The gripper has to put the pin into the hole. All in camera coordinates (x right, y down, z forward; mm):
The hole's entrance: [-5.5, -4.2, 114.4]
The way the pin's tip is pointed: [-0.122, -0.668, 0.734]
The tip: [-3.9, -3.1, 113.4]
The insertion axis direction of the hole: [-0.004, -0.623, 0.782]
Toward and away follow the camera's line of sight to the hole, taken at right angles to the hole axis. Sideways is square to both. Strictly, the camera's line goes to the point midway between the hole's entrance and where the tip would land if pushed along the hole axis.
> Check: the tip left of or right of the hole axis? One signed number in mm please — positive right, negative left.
1.6
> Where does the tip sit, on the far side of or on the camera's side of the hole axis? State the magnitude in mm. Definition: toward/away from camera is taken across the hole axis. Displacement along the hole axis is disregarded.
0.1 mm to the far side
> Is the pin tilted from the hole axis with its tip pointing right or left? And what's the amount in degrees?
7° left
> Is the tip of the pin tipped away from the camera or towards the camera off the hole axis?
Towards
